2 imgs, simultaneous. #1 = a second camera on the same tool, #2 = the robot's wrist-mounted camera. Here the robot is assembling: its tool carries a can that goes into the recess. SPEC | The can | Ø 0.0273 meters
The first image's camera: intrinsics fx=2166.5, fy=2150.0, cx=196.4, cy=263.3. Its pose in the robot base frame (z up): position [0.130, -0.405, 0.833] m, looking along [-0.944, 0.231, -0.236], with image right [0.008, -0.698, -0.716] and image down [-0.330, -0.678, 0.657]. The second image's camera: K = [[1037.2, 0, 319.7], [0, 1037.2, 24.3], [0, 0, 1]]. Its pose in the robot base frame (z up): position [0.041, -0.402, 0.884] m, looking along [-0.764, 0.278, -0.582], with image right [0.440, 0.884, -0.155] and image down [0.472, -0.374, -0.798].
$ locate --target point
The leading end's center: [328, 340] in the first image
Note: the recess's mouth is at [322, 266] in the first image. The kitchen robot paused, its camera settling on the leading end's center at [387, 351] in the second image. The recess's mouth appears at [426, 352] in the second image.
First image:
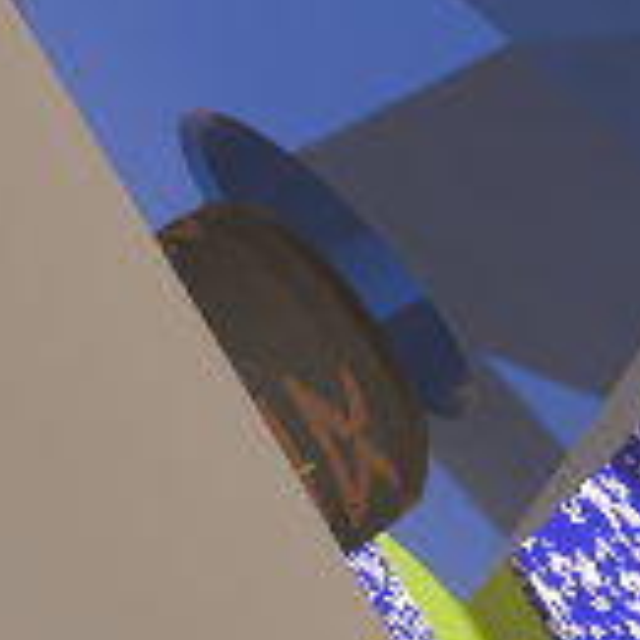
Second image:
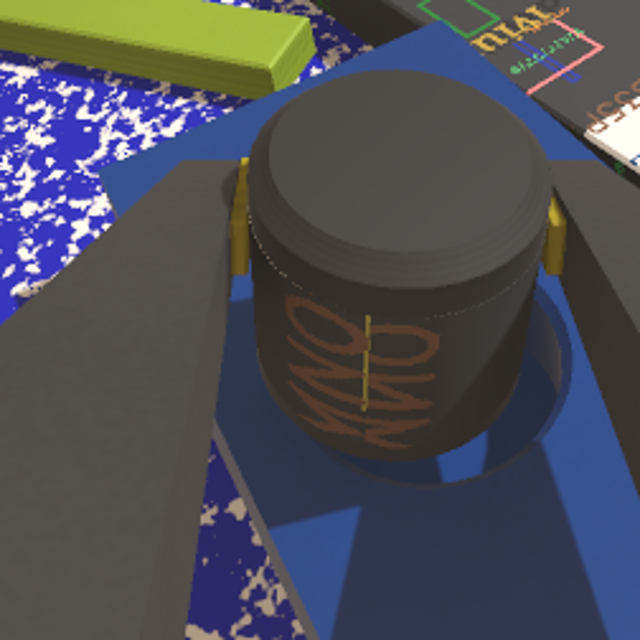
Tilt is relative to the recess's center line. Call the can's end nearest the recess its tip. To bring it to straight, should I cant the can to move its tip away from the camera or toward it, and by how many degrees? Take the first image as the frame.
Tip toward the camera, 3°

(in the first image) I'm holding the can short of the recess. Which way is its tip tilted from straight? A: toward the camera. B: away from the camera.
B

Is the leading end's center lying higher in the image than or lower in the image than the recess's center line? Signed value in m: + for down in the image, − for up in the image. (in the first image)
0.0043

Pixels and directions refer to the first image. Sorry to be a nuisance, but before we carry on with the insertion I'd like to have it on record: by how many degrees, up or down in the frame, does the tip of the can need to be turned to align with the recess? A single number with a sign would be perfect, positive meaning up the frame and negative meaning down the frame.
+8°

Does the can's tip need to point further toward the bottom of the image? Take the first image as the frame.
No

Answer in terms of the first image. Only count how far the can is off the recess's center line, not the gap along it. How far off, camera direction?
1.0 mm too close to the camera.

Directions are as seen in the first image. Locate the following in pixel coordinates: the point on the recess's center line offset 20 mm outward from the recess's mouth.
[127, 446]

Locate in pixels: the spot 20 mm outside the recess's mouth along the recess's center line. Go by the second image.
[406, 226]

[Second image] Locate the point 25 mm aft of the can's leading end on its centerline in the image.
[397, 180]

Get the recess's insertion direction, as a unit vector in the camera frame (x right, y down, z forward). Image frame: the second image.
[0.15, 0.80, 0.58]

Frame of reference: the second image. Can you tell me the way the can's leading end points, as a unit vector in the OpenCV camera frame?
[0.00, 0.81, 0.59]

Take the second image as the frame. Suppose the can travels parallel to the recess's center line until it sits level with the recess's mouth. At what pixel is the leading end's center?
[391, 373]

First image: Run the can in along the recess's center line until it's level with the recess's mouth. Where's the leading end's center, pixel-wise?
[364, 306]

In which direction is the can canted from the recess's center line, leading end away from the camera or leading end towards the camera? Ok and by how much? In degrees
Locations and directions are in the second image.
away, 1 degree

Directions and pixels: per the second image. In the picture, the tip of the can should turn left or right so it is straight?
right
